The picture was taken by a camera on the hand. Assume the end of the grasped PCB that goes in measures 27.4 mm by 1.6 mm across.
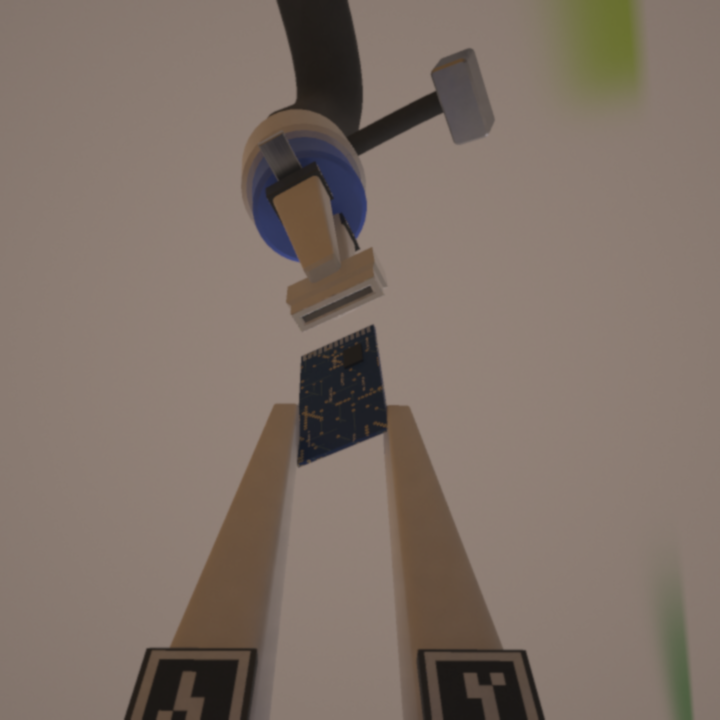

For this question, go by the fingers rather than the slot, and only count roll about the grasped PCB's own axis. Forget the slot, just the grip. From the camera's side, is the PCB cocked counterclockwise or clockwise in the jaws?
counterclockwise
